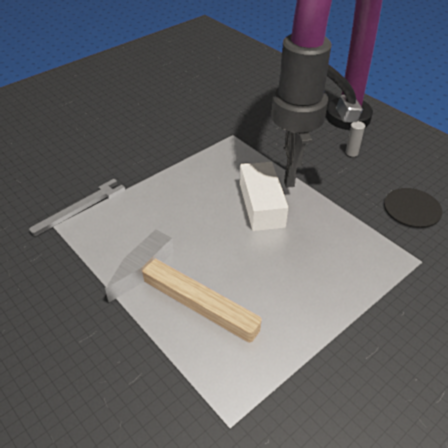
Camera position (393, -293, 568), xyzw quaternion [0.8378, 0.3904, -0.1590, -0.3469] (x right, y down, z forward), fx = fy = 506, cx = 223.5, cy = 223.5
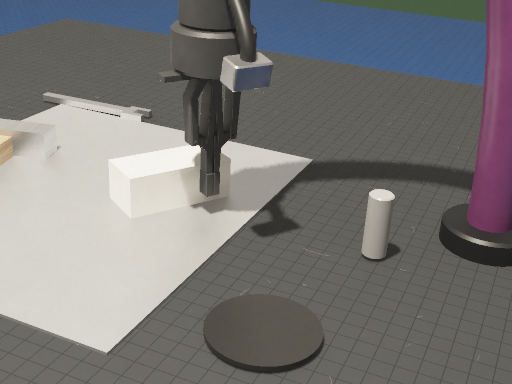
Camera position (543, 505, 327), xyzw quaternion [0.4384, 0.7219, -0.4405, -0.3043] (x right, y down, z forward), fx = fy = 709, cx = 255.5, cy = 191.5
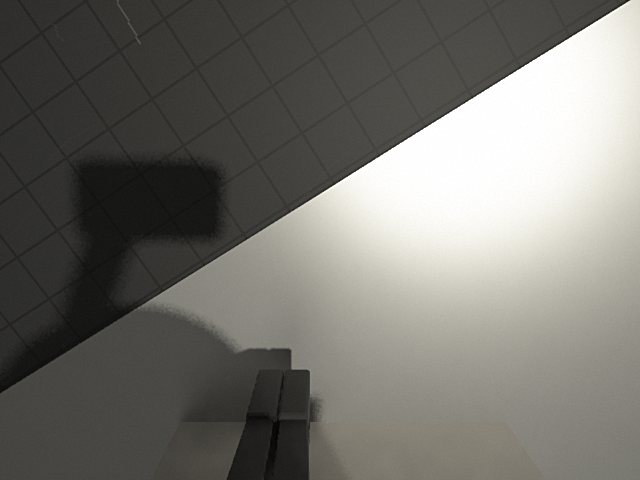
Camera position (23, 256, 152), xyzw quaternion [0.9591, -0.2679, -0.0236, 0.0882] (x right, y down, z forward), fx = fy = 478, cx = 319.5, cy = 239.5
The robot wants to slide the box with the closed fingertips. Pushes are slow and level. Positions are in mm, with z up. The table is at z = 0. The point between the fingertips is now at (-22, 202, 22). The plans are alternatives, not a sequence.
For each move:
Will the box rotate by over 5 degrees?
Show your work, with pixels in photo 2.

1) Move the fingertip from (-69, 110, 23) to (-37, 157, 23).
Center of mass: (170, 178)
Path: (156, 157) to (178, 176)
Looking along the push, its line passes 8 mm left of the center of mass.
Pushing on the left turns it clockwise.
Answer: Yes

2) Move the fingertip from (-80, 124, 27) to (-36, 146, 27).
Center of mass: (170, 178)
Path: (173, 153) to (169, 171)
Looking along the push, its line passes 2 mm right of the center of mass.
That leaves almost no lever to turn it.
Answer: No

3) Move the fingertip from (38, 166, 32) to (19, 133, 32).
Center of mass: (170, 178)
Path: (144, 197) to (128, 182)
Looking along the push, its line passes 52 mm left of the center of mass.
Pushing on the left turns it clockwise.
Answer: Yes
